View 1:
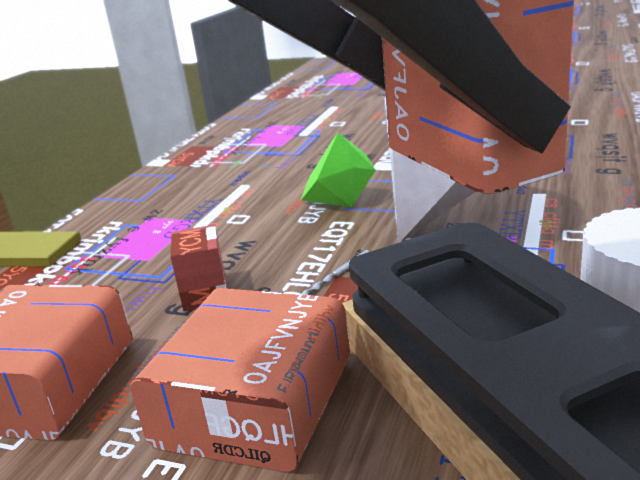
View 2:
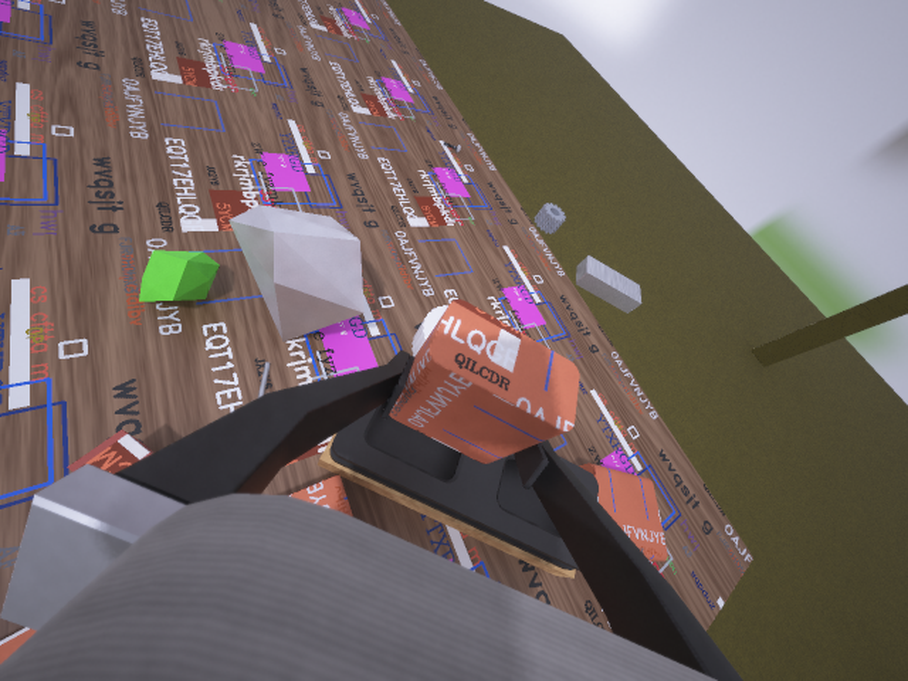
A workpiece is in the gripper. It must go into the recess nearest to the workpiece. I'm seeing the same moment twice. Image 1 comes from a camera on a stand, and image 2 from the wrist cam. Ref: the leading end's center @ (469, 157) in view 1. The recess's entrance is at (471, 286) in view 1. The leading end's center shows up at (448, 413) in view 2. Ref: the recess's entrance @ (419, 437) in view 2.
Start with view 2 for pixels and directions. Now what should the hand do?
It's lined up and straight, so push it straight in.
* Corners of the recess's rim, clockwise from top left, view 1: (390, 266), (460, 243), (568, 310), (485, 342)
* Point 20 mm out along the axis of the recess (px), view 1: (470, 230)
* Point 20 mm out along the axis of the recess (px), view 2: (431, 427)
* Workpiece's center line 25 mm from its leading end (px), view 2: (472, 394)
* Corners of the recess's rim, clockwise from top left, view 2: (387, 393), (468, 434), (453, 483), (363, 439)
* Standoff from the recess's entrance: 43.9 mm
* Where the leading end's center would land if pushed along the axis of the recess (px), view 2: (419, 437)
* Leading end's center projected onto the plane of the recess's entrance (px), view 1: (471, 286)
